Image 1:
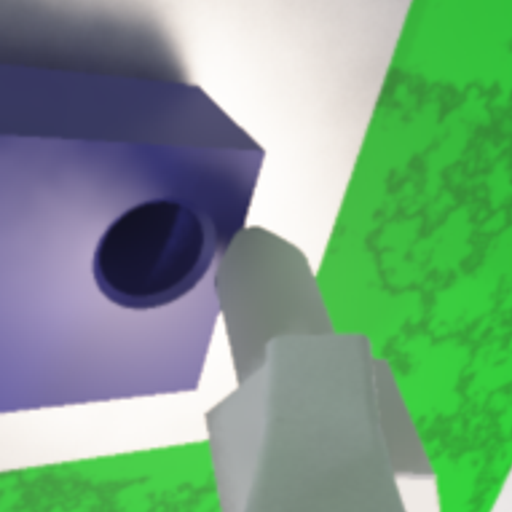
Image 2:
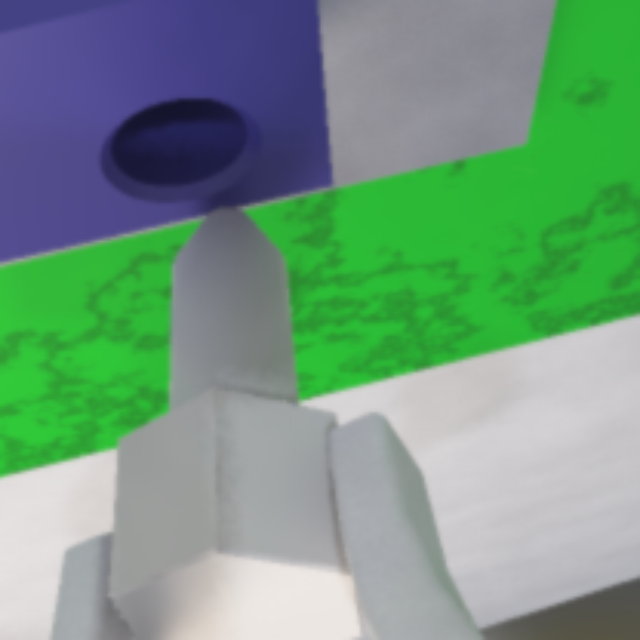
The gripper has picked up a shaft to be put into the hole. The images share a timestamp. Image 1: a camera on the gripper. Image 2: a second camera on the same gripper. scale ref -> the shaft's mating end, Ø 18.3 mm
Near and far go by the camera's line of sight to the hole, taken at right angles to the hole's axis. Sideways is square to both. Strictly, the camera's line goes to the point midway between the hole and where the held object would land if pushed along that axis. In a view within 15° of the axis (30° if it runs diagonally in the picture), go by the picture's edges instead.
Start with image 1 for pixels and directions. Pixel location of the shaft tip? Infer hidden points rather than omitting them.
(252,242)

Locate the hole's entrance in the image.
(156,255)

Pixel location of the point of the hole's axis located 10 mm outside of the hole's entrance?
(177,284)

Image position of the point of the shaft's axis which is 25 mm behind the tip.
(277,326)

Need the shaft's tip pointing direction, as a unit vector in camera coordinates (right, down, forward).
[-0.21, -0.64, 0.73]

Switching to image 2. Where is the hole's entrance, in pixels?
(181,154)

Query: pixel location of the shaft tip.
(227,226)

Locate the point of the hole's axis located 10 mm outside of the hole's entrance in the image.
(191,208)

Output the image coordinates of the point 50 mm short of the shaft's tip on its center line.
(236,478)

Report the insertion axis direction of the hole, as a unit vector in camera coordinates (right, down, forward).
[-0.16, -0.88, 0.45]

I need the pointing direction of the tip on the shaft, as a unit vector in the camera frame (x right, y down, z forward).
[-0.01, -0.75, 0.66]

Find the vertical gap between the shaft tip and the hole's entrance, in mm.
2.3 mm

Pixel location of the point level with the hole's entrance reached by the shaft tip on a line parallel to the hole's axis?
(225,215)

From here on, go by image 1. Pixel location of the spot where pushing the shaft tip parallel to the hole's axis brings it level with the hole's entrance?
(247,236)

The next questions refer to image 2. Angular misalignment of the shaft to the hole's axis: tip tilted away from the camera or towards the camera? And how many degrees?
Away, 15°

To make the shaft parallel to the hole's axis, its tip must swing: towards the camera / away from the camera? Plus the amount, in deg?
Towards, 15°

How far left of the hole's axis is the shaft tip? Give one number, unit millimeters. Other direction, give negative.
-4.9

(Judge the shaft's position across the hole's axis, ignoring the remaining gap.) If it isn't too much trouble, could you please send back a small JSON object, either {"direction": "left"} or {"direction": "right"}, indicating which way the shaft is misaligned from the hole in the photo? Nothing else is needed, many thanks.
{"direction": "right"}

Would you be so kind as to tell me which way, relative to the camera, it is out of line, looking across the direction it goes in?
Away from the camera

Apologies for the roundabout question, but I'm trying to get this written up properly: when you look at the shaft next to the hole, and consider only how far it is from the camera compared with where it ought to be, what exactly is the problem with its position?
It's too far from the camera

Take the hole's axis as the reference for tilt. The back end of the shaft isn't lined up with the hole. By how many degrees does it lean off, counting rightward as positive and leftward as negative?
-7°

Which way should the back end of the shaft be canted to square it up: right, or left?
It should be canted right.

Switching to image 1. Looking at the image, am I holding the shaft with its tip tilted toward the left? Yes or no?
No

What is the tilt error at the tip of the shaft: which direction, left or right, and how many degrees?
Right, 15°
